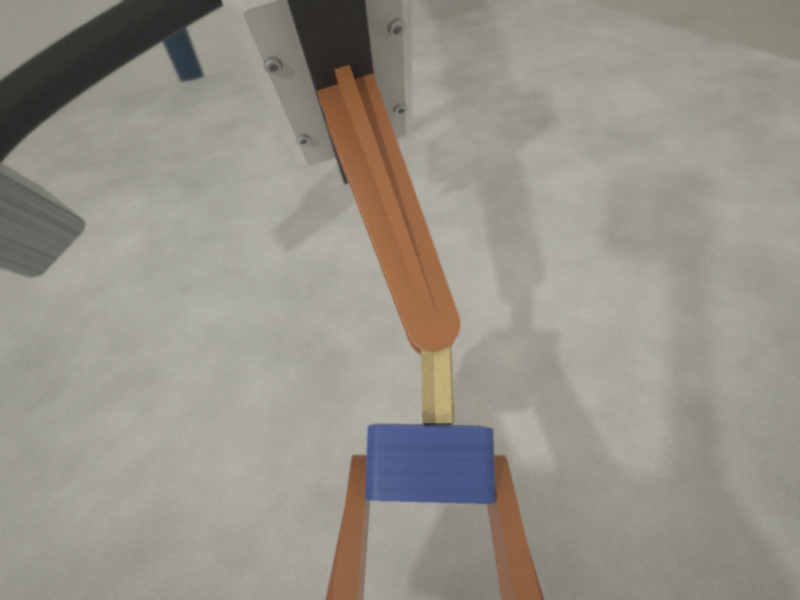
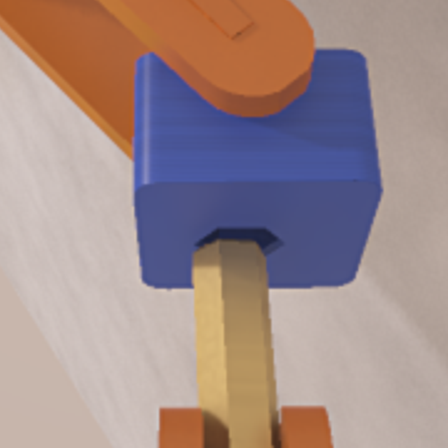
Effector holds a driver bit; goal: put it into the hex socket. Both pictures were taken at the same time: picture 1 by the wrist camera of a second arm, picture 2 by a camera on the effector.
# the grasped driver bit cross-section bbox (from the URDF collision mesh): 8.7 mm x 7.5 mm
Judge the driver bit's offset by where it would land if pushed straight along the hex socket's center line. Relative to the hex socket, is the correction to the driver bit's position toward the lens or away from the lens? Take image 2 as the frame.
Toward the lens
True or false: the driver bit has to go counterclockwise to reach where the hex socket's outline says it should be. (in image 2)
True.
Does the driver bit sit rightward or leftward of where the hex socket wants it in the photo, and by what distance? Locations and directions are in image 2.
Leftward, 1.3 mm
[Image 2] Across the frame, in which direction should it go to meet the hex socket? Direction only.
right
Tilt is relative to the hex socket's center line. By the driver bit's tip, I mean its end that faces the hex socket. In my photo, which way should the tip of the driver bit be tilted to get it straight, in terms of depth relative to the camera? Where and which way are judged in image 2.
Toward the camera
